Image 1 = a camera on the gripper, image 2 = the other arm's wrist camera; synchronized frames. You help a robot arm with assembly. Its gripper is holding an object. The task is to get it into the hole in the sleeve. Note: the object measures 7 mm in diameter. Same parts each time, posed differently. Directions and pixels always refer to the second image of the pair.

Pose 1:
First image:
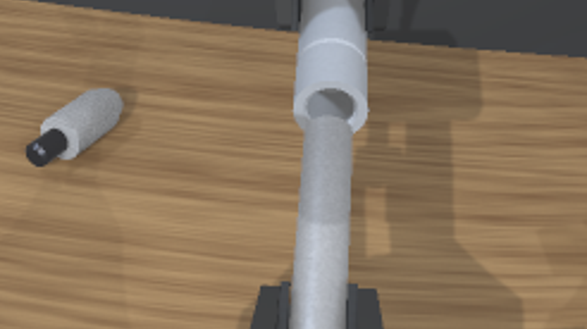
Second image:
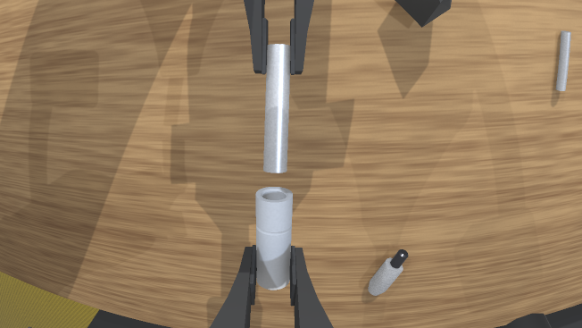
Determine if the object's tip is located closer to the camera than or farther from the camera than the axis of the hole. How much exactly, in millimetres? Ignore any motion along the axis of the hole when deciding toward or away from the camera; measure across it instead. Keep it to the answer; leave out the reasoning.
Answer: Closer, 3 mm
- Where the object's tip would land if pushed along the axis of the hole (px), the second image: [274, 198]

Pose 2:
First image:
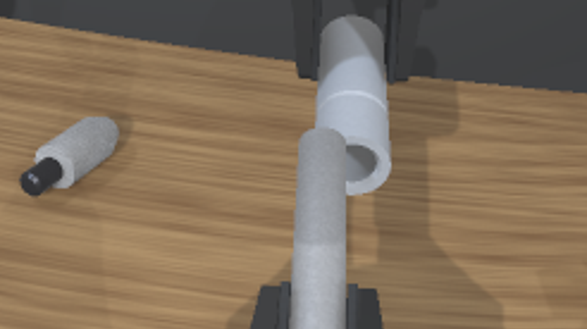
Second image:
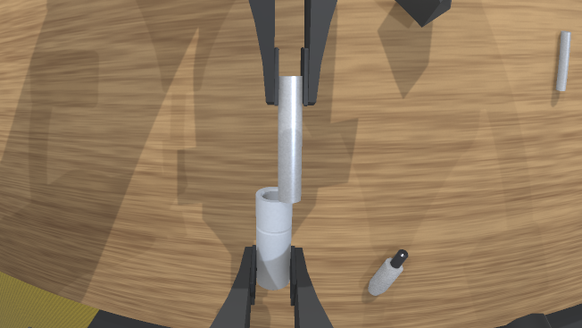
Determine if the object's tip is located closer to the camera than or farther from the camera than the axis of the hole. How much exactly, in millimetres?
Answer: Closer, 4 mm
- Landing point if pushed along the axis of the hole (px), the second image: [289, 200]

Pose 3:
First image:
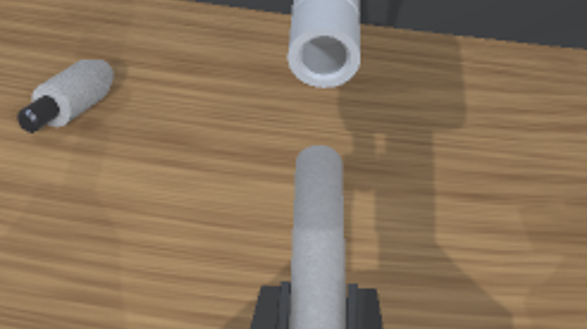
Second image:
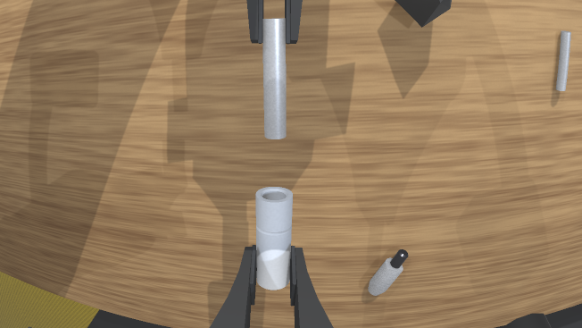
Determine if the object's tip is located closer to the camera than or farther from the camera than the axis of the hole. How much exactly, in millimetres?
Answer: Farther, 8 mm
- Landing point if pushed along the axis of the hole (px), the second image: [274, 184]
